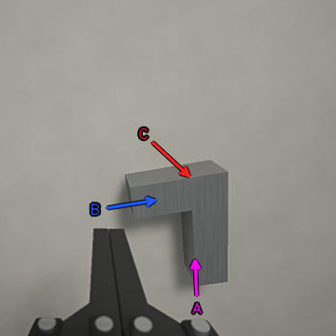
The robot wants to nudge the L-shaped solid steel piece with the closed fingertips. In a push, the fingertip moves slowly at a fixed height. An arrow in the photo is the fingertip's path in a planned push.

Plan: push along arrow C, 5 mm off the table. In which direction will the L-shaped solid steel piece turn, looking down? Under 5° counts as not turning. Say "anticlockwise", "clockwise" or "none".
clockwise
